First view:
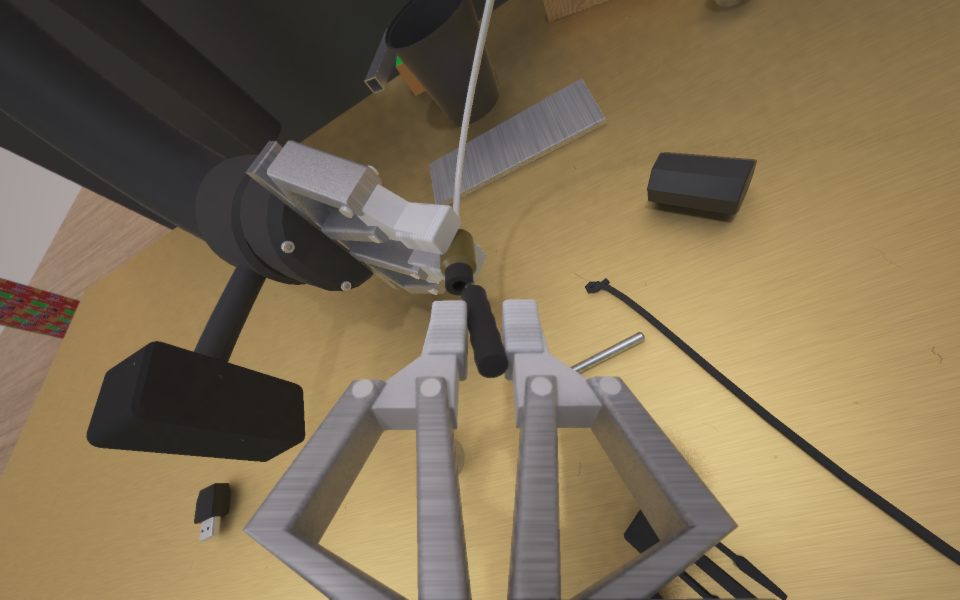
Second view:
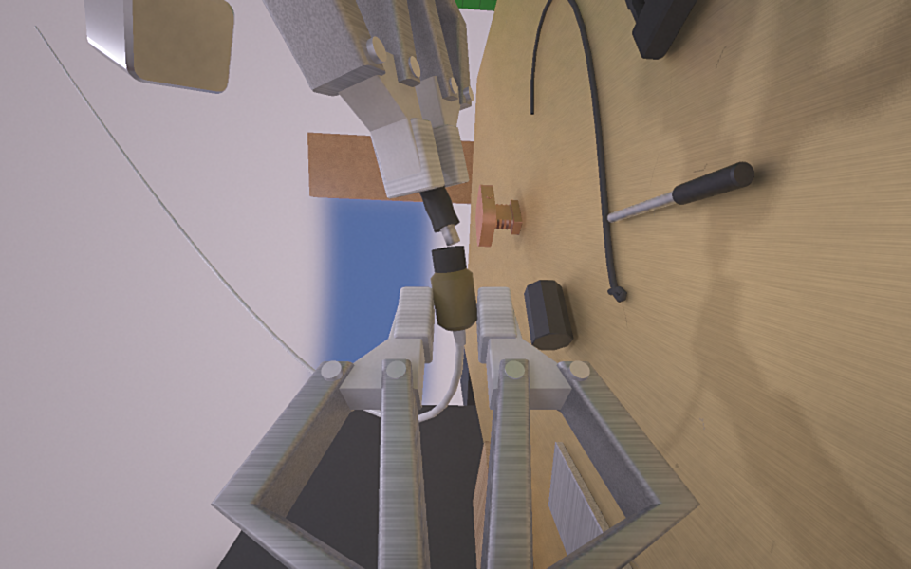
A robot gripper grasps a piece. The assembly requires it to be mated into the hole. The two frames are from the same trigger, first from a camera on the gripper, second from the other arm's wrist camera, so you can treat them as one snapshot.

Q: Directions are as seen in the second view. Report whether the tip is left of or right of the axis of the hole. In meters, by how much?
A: 0.0020 m right
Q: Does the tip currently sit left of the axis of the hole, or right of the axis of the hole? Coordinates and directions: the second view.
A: right
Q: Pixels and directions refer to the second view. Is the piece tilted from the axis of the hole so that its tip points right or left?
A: right
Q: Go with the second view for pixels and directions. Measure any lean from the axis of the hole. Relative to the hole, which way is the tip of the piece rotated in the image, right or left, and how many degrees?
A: Right, 14 degrees
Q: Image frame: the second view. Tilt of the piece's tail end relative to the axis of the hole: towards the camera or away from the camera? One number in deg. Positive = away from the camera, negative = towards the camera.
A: 12
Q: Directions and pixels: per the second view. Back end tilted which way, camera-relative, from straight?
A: Away from the camera.
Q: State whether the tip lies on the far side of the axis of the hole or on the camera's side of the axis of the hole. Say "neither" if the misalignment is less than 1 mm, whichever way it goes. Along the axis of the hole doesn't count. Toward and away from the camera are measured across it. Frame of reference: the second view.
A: far side
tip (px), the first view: (471, 287)
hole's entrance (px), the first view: (459, 286)
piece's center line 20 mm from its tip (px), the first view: (481, 322)
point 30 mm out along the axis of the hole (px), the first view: (465, 365)
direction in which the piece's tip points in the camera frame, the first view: [-0.16, -0.53, 0.83]
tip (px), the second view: (453, 243)
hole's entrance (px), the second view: (447, 248)
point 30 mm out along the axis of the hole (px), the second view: (432, 139)
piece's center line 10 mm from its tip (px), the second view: (441, 212)
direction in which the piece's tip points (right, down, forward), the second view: [0.37, 0.93, 0.00]
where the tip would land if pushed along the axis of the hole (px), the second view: (454, 246)
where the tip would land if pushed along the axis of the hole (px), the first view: (471, 286)
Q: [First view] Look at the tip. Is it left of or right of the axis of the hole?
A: right
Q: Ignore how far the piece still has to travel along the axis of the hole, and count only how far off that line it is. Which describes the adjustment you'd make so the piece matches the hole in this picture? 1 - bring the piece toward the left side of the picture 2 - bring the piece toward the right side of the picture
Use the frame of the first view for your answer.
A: 1
